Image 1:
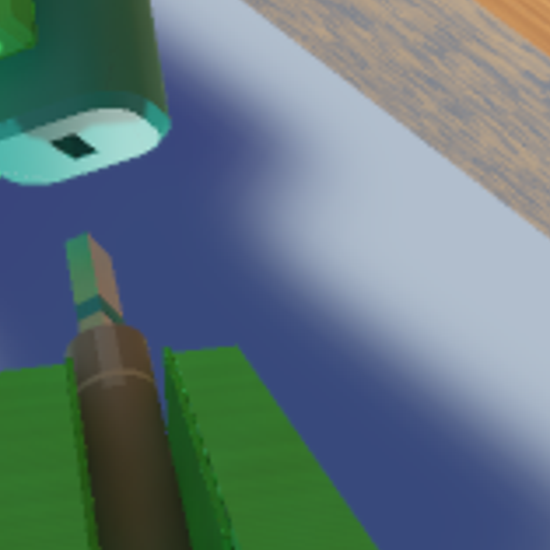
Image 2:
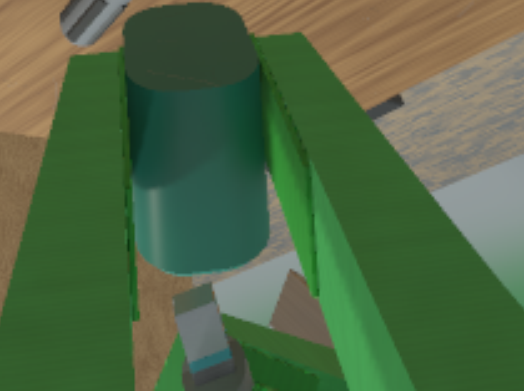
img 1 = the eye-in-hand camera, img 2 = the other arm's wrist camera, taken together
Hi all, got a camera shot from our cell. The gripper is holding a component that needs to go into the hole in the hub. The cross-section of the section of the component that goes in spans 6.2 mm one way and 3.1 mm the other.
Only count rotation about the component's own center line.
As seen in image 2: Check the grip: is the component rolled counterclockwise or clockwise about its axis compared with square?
clockwise
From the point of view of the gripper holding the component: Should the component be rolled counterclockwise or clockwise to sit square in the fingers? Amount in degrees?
clockwise, 28 degrees
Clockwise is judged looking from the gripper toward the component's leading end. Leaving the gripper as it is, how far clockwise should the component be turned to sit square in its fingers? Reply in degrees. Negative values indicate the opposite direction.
28
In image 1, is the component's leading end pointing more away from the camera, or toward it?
away
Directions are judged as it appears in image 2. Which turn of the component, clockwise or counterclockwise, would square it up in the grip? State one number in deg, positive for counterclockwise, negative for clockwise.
28
